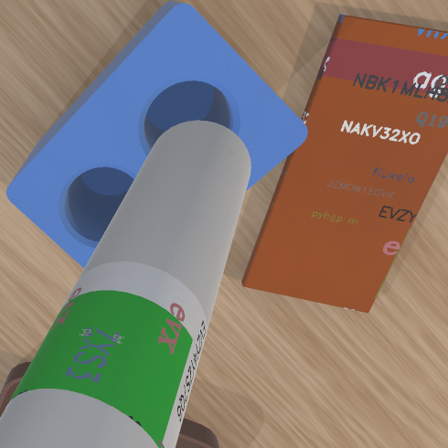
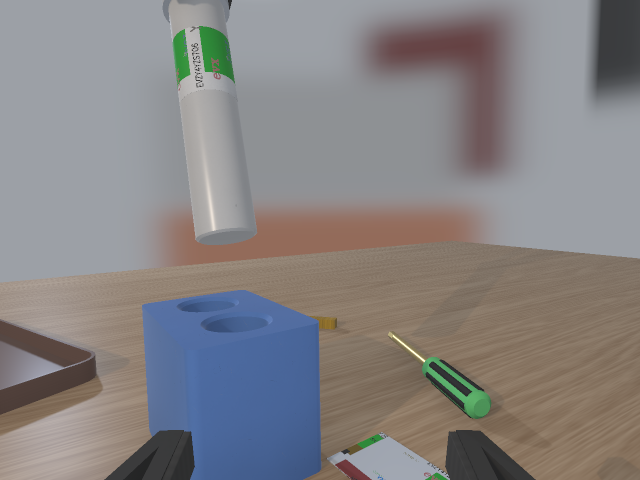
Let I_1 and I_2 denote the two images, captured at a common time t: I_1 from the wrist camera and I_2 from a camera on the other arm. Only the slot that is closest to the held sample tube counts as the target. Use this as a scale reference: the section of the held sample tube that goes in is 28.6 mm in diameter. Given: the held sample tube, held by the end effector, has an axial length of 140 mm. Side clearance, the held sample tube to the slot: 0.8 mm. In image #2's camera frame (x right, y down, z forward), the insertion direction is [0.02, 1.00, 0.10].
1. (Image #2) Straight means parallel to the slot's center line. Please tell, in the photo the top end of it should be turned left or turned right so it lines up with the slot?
right

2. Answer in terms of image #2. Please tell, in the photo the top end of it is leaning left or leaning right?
left

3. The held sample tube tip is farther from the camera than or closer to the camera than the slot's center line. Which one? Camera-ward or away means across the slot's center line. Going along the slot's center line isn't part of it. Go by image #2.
farther

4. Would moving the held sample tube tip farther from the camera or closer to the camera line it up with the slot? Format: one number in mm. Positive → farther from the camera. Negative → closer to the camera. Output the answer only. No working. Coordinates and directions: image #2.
-1.1

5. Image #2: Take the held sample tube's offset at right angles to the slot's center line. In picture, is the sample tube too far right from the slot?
No

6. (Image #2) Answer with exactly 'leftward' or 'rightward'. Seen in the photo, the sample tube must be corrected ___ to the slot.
rightward

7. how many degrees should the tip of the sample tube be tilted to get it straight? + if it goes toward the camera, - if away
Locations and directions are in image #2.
-18°

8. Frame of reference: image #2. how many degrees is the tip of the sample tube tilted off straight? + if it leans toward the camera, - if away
+18°
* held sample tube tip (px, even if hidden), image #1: (198, 165)
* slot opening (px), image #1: (188, 126)
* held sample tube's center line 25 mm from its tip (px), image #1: (180, 209)
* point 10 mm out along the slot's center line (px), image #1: (190, 132)
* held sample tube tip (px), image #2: (227, 238)
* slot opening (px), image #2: (237, 321)
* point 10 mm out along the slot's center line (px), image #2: (236, 300)
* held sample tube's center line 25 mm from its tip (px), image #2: (220, 188)
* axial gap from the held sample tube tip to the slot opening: 40.1 mm
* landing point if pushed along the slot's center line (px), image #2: (230, 321)
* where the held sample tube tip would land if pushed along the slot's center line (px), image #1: (188, 136)
